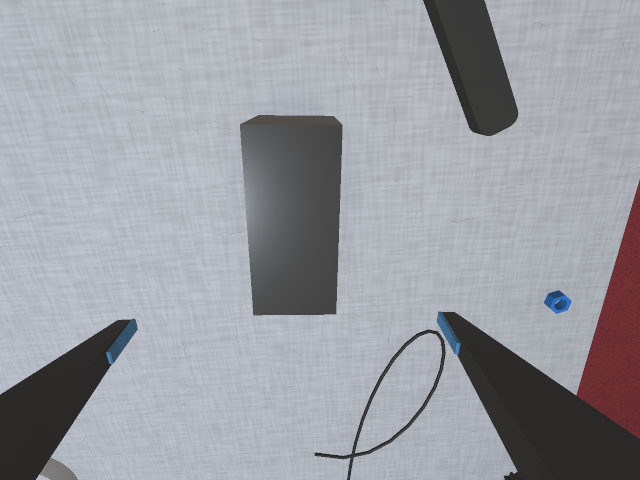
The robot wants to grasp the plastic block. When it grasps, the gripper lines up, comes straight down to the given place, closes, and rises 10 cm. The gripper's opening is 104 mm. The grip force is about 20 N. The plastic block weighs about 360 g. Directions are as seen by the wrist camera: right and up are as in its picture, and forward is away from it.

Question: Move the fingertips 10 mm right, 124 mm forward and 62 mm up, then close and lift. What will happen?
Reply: It's held firmly, and lifts cleanly.

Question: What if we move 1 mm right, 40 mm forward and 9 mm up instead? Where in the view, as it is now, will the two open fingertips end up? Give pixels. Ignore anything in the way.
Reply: (182, 282) and (410, 278)

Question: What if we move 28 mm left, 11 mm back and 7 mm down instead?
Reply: (28, 354) and (360, 345)

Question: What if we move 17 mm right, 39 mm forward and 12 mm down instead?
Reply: (218, 329) and (446, 323)

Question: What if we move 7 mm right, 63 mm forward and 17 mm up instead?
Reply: (213, 262) and (411, 258)

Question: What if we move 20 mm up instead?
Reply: (137, 266) and (437, 260)

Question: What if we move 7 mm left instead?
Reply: (116, 323) and (416, 316)

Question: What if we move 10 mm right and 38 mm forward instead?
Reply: (203, 302) and (432, 297)

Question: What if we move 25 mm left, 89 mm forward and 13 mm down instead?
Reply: (170, 309) and (346, 305)
